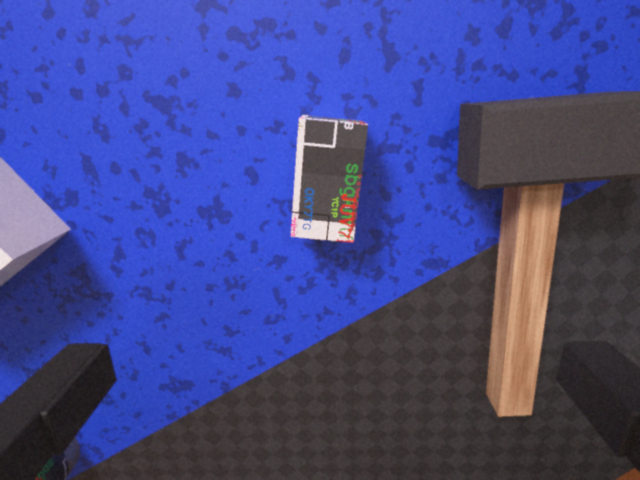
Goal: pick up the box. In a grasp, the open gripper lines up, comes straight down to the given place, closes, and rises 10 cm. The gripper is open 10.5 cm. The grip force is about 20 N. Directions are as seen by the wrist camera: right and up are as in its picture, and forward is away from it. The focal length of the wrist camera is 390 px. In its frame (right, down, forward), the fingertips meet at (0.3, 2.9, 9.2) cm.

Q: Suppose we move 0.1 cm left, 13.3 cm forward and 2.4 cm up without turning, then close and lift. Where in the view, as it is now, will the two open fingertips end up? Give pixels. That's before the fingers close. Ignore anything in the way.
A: (233, 248) and (415, 246)

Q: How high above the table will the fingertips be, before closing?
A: 2.2 cm

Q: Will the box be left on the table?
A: Yes

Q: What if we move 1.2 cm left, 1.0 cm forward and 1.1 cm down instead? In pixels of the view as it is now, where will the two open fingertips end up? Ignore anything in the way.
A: (87, 391) and (488, 391)

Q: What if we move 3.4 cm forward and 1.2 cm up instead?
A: (168, 292) and (493, 290)
